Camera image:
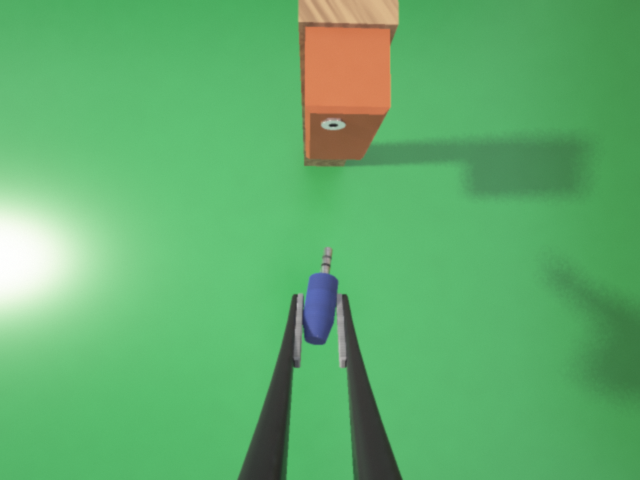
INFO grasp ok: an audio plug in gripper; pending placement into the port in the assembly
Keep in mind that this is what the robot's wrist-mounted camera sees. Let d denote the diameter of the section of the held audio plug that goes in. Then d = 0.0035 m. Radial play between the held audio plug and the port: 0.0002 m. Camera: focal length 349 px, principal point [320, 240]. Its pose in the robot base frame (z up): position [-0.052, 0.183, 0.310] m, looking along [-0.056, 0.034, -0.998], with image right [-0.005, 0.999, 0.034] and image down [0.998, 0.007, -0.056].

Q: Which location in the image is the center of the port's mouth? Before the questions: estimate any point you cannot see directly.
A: [333, 125]
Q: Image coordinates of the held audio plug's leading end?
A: [328, 248]
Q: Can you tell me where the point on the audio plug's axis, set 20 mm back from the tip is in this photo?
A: [321, 295]
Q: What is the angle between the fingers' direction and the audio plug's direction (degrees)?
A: 21
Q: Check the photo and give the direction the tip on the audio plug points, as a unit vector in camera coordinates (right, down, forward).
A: [0.13, -0.79, 0.60]
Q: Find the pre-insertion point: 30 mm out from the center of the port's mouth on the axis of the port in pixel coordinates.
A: [333, 202]
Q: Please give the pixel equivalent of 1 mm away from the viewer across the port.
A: 1.0
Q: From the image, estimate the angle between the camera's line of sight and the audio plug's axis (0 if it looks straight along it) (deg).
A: 54
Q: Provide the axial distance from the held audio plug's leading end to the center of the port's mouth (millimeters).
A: 47.7
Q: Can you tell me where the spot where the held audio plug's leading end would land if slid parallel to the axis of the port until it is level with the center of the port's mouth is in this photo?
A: [328, 124]
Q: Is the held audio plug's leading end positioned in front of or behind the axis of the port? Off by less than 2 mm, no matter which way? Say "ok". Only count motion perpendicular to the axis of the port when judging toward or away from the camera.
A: ok
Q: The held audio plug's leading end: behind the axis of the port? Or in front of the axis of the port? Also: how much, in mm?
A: 1.0 mm in front
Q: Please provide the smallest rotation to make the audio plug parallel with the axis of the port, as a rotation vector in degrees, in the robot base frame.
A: [0, 34, 9]
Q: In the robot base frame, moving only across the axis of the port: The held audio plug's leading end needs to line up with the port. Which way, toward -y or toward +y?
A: +y
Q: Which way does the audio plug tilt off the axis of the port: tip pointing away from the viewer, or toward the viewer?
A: away
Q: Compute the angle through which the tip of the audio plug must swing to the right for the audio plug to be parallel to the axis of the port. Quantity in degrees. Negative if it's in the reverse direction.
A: -6
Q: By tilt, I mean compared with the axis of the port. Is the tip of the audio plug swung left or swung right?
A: It's swung right.
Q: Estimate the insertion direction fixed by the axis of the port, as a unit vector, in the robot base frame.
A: [-1.00, 0.00, 0.00]
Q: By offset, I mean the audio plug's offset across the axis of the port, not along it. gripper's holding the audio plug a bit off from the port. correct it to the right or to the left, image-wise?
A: to the right
